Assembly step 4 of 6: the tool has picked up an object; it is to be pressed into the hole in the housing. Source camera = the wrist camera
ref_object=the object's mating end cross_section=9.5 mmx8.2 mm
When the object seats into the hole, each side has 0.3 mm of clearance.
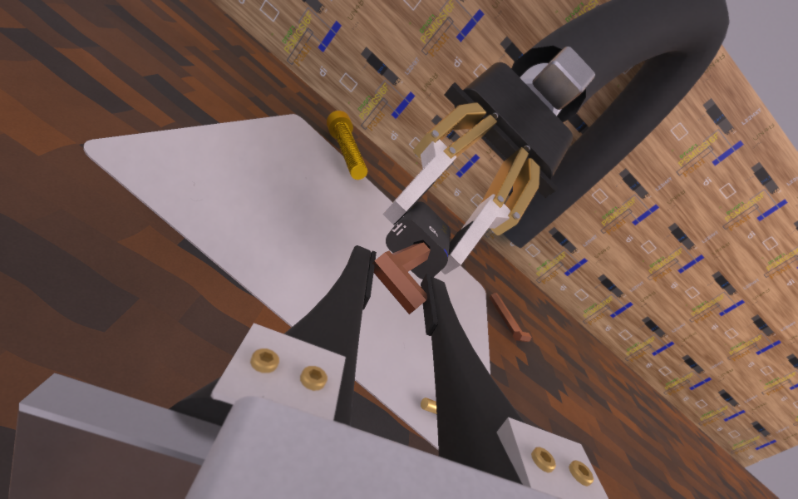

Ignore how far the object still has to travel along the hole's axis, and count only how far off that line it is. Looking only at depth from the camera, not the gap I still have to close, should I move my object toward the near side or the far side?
Toward the far side.
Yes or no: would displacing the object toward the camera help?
No
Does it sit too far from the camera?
No.
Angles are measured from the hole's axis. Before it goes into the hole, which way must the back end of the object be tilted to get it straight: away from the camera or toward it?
The back end must be tilted 5° away from the camera.
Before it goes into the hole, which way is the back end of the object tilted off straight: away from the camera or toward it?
The back end is tilted 5° toward the camera.
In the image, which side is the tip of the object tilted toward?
Right
